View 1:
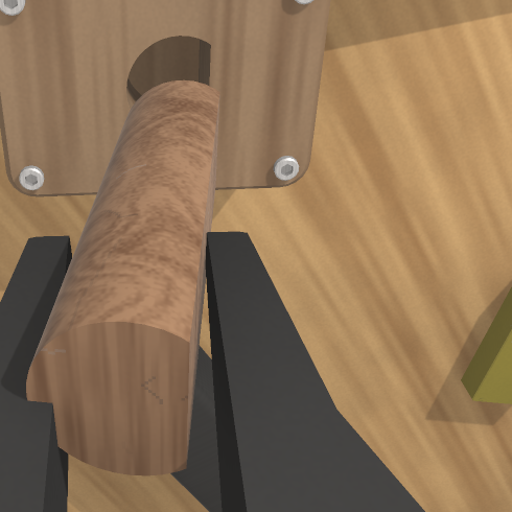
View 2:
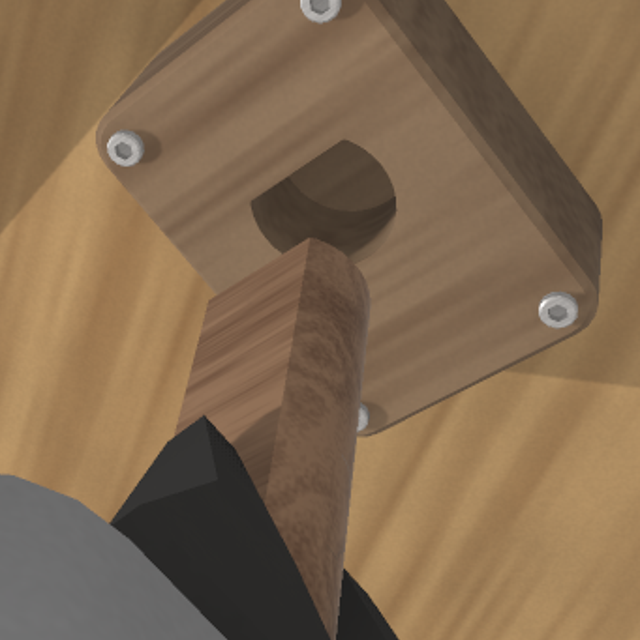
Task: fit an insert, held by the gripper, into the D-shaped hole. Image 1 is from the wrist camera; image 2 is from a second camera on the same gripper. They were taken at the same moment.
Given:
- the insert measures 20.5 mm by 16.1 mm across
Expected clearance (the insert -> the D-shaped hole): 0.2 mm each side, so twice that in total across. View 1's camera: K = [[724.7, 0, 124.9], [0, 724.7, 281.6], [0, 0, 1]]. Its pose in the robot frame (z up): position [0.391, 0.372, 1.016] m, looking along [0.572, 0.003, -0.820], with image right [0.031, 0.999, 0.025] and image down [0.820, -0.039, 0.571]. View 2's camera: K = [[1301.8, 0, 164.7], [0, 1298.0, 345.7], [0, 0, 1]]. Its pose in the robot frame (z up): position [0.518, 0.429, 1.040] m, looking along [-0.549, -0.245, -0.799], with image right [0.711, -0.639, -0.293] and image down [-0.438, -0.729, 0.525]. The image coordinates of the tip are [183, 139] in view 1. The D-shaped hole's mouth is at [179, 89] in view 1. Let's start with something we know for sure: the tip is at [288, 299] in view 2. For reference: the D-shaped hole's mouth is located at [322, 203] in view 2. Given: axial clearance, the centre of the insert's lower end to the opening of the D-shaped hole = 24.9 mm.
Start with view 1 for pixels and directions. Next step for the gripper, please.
Swing the insert's back end 10° to the right and 3° further from the camera, pivoting on its tip. Move the insert 1.3 mm to the right and 0.6 mm further from the camera. Then slide it straight in.
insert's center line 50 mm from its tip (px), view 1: [146, 317]
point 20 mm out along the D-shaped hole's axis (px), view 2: [291, 271]
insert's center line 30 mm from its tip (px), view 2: [257, 470]
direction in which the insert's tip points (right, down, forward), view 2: [0.18, -0.65, 0.74]
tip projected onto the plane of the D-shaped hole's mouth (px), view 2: [326, 212]
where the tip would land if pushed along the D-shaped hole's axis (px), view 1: [171, 87]
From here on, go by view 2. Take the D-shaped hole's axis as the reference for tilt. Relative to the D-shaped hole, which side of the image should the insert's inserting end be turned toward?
Right
